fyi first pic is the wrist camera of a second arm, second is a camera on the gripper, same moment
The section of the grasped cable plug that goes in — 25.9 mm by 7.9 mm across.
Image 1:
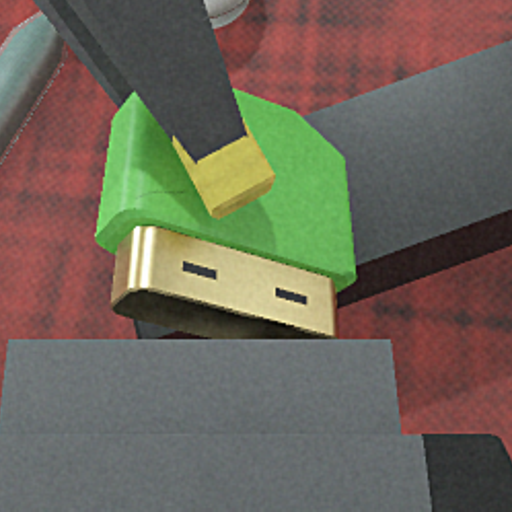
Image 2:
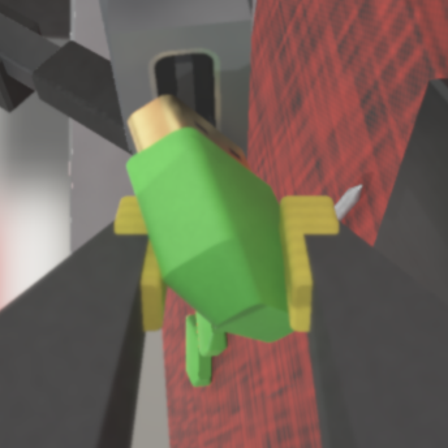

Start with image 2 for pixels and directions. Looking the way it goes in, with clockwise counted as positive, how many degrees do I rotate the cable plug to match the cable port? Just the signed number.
+28

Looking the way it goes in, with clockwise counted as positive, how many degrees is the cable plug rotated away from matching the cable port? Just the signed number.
-28

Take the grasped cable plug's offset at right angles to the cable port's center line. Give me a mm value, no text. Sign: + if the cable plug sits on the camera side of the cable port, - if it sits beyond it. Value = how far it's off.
-3

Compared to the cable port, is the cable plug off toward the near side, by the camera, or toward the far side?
Toward the far side, 3 mm.

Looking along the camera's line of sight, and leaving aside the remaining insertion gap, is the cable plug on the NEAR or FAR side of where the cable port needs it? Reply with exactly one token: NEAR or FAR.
FAR

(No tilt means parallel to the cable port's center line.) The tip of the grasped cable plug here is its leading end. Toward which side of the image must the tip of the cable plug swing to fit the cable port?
Right

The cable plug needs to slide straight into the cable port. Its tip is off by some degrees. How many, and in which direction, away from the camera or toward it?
3 degrees, toward the camera.

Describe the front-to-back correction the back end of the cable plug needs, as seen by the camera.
Leaning toward the camera

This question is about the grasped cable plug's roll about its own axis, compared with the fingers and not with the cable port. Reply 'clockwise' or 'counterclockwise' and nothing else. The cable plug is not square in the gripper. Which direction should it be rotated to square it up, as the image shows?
clockwise

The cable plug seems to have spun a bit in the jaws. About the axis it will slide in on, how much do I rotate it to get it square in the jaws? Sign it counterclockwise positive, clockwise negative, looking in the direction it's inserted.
-27°
